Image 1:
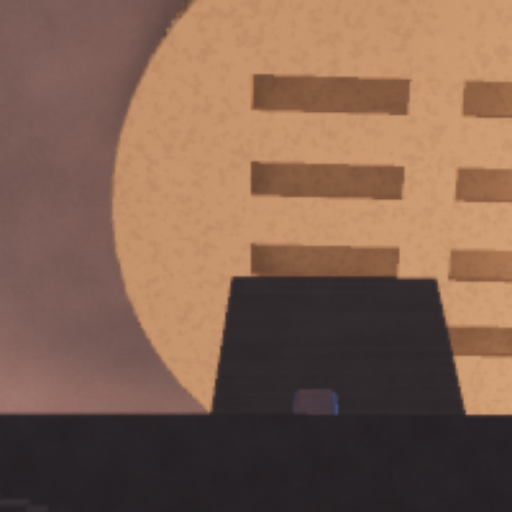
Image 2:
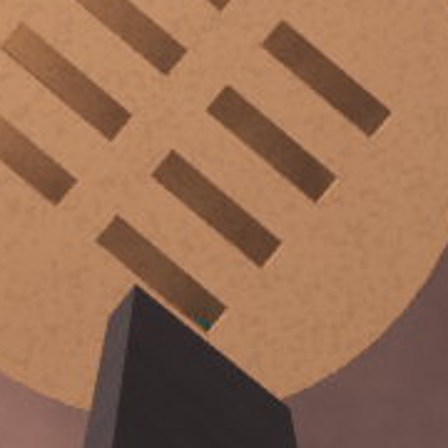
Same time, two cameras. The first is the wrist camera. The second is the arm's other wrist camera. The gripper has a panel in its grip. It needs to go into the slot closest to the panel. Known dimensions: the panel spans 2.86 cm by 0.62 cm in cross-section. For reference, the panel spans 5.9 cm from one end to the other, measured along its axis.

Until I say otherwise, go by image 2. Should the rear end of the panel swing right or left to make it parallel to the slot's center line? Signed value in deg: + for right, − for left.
-1

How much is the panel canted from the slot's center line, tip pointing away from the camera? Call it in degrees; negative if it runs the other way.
2

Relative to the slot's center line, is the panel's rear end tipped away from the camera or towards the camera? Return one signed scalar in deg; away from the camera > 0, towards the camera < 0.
-2

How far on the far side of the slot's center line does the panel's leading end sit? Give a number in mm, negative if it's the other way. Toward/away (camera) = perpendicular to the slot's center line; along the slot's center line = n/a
2.9
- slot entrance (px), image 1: (327, 180)
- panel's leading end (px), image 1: (333, 295)
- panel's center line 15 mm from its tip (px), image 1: (335, 349)
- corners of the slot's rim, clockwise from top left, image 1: (250, 161), (404, 166), (402, 199), (250, 195)
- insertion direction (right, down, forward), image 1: [-0.01, -0.40, 0.92]
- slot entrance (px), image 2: (217, 209)
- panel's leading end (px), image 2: (199, 362)
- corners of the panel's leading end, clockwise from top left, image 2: (135, 282), (289, 407), (263, 442), (108, 316)
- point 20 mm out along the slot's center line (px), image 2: (217, 245)
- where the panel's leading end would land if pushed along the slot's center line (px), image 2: (203, 224)
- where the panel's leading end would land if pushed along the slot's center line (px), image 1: (329, 161)

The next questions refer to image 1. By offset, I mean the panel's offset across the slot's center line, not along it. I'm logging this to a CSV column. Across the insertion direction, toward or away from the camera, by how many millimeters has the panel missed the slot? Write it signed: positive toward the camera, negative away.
4.0

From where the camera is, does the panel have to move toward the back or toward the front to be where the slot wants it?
back
